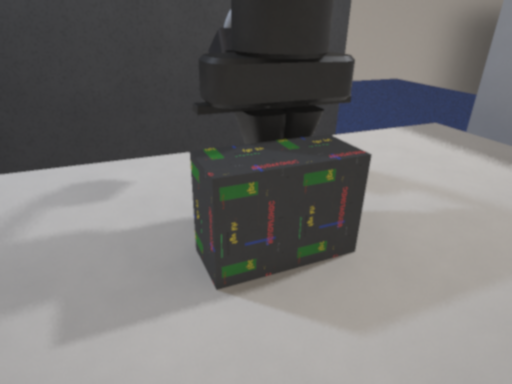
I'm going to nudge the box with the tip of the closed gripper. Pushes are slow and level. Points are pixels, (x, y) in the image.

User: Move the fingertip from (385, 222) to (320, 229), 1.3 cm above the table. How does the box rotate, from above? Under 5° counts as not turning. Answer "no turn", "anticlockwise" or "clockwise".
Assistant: no turn

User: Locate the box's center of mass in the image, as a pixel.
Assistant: (278, 205)
